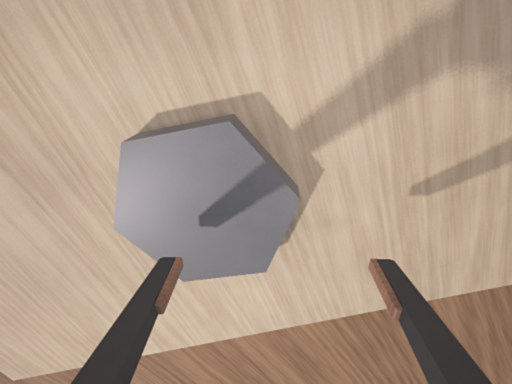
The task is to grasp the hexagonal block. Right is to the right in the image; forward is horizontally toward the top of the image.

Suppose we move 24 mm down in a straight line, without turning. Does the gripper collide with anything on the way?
Yes.
